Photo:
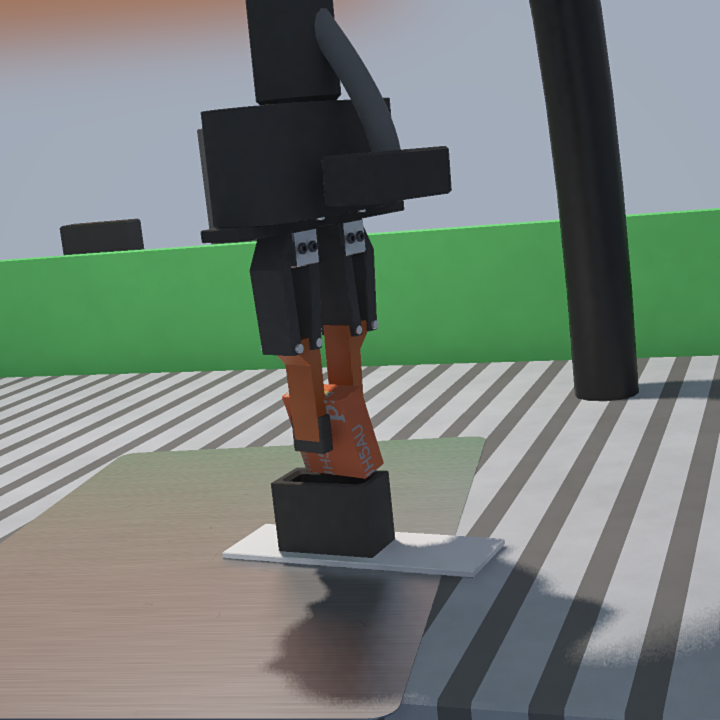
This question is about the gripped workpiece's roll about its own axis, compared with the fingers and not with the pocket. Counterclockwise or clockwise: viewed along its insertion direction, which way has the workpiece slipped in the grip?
It has slipped clockwise in the grip.
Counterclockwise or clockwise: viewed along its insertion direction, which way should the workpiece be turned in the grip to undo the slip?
It should be turned counterclockwise in the grip.
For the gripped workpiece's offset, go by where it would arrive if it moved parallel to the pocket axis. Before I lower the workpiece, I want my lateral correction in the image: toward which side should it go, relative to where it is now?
The left.
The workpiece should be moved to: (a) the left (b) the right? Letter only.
a
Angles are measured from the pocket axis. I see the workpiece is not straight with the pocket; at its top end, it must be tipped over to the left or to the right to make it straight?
It must be tipped to the right.
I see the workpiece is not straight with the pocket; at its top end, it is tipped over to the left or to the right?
It is tipped to the left.
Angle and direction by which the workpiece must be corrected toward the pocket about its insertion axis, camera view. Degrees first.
16° counterclockwise
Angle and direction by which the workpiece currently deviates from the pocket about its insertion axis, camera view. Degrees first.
16° clockwise
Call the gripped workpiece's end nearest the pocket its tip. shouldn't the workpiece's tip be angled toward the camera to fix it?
yes
